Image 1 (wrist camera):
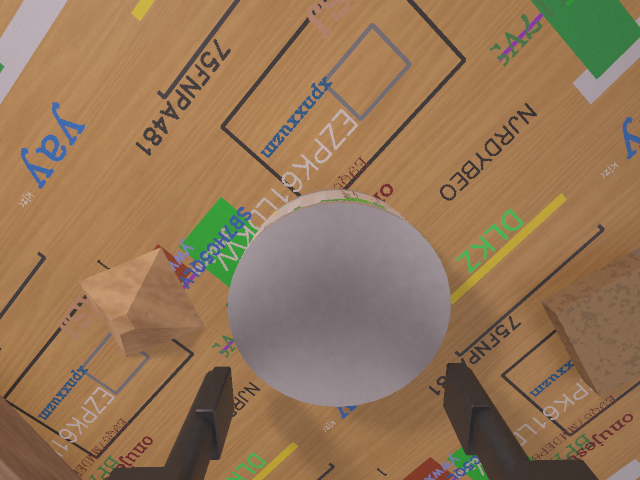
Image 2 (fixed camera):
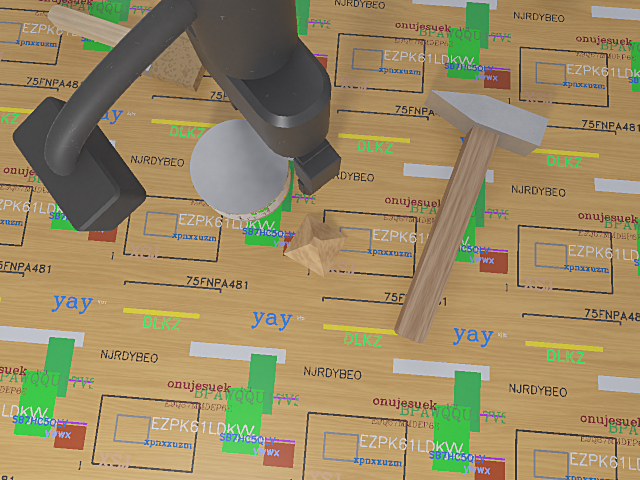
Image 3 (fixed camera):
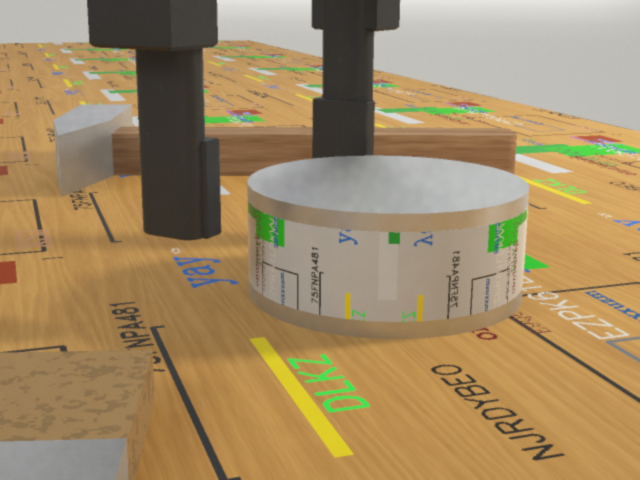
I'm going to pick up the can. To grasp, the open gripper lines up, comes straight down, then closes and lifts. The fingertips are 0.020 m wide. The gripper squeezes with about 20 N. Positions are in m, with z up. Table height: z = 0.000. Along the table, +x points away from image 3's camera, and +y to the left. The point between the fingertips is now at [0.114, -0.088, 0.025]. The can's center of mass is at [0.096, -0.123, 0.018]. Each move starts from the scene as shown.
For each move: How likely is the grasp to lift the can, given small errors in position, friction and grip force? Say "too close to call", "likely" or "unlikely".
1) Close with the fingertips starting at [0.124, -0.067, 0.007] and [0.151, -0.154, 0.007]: unlikely
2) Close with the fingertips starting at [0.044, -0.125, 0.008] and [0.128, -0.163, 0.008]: likely
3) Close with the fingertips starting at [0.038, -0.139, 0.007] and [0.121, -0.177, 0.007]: unlikely
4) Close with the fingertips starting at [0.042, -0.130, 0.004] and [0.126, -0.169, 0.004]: too close to call
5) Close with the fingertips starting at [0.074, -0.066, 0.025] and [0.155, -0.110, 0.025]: unlikely
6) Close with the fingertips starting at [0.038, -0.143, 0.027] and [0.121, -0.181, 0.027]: unlikely
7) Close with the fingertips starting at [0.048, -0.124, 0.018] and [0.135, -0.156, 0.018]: likely
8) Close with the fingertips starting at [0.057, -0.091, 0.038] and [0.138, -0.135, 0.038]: unlikely
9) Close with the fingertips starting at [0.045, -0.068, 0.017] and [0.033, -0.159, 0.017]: unlikely
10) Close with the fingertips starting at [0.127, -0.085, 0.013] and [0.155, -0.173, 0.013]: unlikely
